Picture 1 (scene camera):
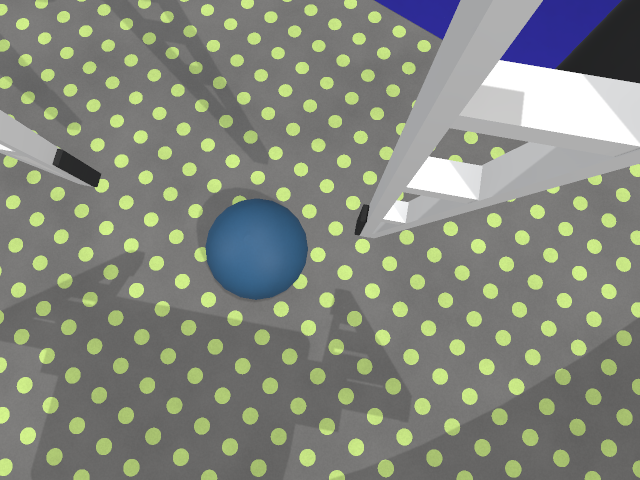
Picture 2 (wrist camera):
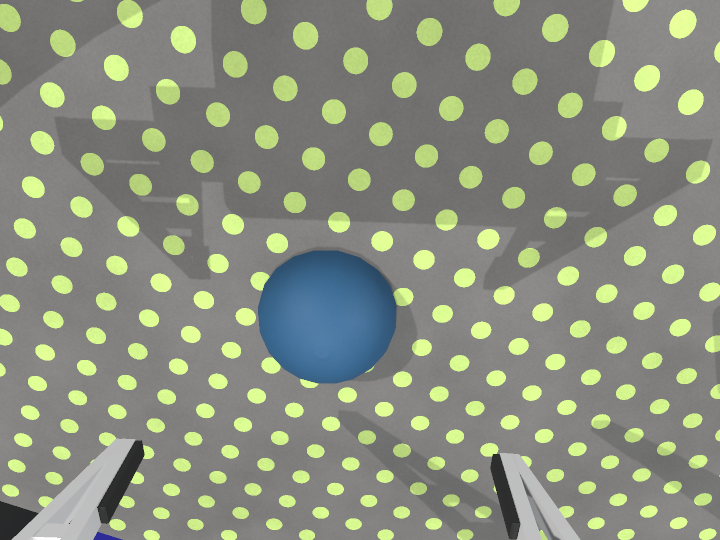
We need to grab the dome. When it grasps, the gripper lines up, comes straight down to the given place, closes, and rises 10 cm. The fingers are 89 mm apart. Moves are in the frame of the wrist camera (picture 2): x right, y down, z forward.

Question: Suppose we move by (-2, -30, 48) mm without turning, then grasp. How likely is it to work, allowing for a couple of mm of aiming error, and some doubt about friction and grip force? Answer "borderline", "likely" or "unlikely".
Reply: likely

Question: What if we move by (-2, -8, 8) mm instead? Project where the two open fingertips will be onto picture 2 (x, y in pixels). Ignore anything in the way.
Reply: (147, 407) and (474, 419)

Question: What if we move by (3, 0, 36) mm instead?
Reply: (200, 409) and (473, 420)

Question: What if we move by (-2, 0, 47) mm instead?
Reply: (194, 401) and (453, 411)

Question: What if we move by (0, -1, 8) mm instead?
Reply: (156, 434) and (483, 446)

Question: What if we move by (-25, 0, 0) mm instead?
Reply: (46, 447) and (392, 460)
